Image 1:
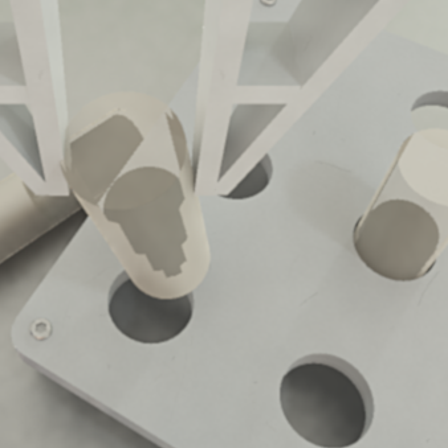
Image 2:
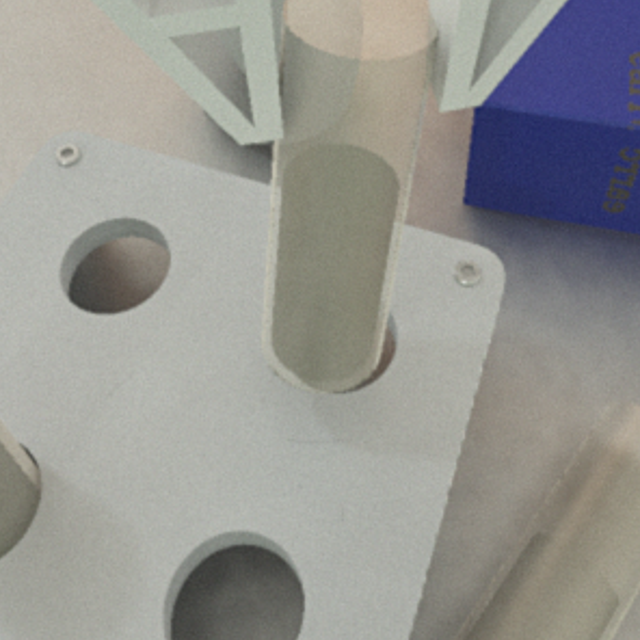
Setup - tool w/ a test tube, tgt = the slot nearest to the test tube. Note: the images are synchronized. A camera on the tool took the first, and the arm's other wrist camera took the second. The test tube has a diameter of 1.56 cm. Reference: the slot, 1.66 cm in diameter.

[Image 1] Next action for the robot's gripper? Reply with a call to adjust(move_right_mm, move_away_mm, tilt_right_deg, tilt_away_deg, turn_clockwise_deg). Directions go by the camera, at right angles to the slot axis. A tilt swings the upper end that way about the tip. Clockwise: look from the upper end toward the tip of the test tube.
adjust(-2.6, -5.4, 8, 11, 0)
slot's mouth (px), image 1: (150, 301)
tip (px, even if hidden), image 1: (168, 257)
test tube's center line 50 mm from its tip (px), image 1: (124, 153)
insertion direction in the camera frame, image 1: [0.00, 0.56, 0.83]
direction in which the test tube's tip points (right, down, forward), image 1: [0.15, 0.39, 0.91]
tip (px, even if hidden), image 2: (321, 346)
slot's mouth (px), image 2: (339, 336)
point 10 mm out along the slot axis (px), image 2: (336, 301)
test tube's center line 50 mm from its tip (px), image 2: (360, 26)
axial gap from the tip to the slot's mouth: 8.5 mm
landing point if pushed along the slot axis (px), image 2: (323, 374)
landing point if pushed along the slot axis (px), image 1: (166, 276)
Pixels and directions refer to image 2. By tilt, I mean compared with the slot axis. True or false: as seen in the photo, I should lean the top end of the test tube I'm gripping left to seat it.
True
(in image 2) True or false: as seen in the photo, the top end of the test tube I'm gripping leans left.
False
